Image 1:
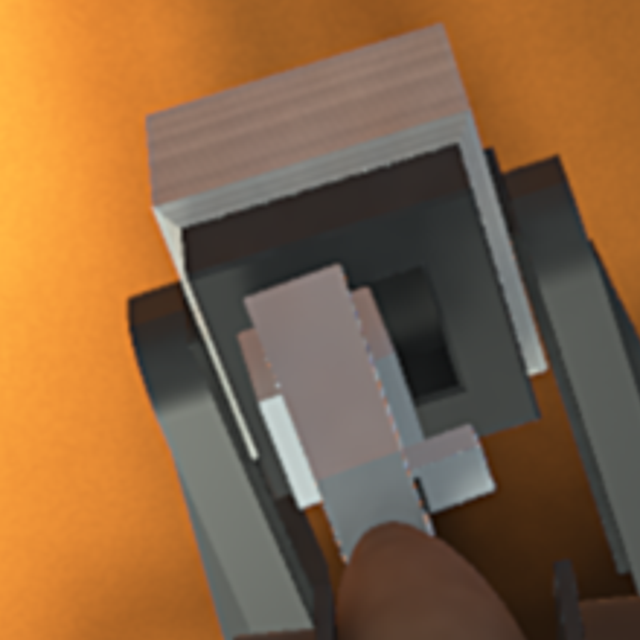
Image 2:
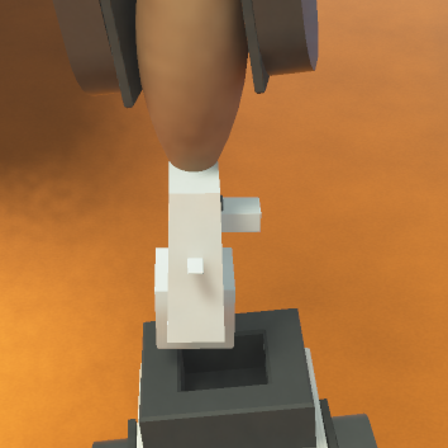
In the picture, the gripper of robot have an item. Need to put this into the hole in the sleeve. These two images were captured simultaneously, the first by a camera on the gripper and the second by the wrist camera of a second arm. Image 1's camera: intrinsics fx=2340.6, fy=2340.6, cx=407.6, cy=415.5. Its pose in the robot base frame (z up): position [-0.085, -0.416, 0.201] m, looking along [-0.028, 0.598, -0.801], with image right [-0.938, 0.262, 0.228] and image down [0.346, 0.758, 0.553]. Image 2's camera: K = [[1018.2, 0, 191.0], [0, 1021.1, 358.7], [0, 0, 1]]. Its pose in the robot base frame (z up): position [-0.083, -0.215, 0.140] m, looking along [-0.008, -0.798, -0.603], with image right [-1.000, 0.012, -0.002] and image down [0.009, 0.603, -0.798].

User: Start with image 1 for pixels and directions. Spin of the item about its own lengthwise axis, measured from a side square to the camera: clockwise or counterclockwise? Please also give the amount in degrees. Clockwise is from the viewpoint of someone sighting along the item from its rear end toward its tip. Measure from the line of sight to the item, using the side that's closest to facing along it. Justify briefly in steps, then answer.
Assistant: Across its tip, its midline runs from (260, 382) to (381, 338)
Square to the camera, that would run from (260, 382) to (381, 338)
So it's rolled about 0°
So: 0 degrees
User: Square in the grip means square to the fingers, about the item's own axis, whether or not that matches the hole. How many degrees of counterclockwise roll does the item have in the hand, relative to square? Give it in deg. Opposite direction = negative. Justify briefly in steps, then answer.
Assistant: Across its tip, its midline runs from (260, 382) to (381, 338)
Square in the fingers, that would run from (257, 373) to (383, 347)
So it's rolled about 11° counterclockwise
So: +11
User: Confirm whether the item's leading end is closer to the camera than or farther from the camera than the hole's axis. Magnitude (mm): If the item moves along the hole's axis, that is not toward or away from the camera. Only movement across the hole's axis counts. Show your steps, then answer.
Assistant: Image 1: tip at (321, 360), hole at (369, 352)
Image 2: tip at (194, 327), hole at (222, 359)
Let g be the gap along the axis, d the offset away from image 1's camera, and s the offset to the right in image 1
s ≈ -3.5 mm
In image 1 it looks -0.1 mm out along the axis: 0.56 g + 0.83 d + 0.02 s = -0.1
In image 2 it looks 4.5 mm out along the axis: 0.81 g - 0.59 d - 0.09 s = 4.5
Solving: g = 3.4 mm, d = -2.4 mm
So: Closer, 2.4 mm
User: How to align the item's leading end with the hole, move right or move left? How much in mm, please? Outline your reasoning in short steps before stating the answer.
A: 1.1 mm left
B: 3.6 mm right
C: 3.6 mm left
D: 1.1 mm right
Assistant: Tip at (321, 360), hole at (369, 352)
Gap along the axis ≈ 3.4 mm
Pushed straight in, it lands at (316, 334)
Its miss has a component of 49.1 px left
Scale that way ≈ 13.82 px/mm
Offset = 49.1 / 13.82 = 3.6 mm
So: B
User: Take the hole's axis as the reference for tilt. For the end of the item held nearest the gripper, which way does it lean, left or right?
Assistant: right
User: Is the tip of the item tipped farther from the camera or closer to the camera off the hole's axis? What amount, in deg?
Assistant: Closer, 1 degree
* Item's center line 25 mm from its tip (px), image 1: (399, 579)
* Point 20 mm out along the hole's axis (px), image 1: (405, 520)
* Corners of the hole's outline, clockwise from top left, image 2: (180, 338), (262, 331), (268, 381), (180, 389)
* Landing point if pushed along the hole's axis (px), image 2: (197, 348)
